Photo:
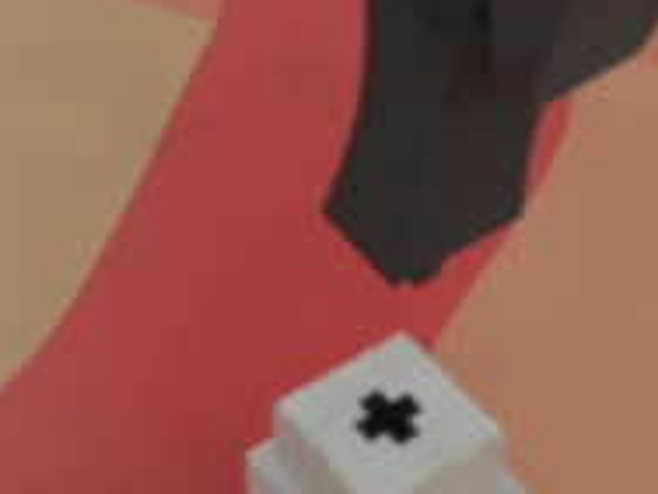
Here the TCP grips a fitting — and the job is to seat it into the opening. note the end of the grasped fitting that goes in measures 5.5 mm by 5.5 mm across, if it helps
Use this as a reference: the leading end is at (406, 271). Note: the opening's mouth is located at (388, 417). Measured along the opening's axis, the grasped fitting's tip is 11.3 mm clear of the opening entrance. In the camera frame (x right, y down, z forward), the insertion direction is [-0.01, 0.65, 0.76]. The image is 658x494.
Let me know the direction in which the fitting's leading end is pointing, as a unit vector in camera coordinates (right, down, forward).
[-0.12, 0.59, 0.80]
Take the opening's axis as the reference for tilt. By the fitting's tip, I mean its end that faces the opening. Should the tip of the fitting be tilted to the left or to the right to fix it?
The tip should be tilted to the right.
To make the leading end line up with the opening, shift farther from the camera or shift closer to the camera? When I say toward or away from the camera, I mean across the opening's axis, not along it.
Closer
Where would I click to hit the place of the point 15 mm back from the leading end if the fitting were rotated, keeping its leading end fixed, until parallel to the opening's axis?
(416, 139)
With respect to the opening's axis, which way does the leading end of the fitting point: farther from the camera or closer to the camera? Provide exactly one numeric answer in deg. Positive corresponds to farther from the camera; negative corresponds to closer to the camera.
+3
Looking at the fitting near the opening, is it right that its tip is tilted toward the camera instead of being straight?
No
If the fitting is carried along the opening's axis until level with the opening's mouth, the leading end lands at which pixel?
(400, 356)
